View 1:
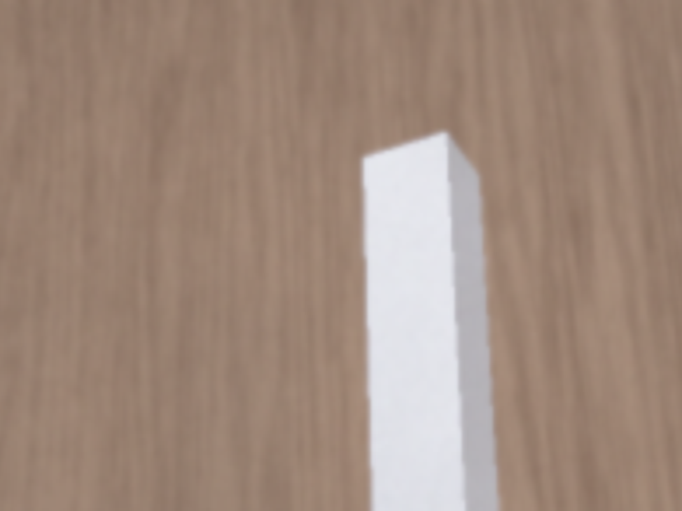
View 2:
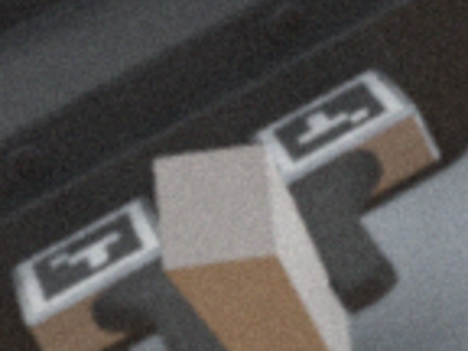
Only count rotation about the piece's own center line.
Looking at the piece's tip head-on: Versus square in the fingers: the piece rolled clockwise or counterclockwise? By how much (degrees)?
Clockwise, 22 deg
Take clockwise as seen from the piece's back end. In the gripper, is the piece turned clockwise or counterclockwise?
Counterclockwise
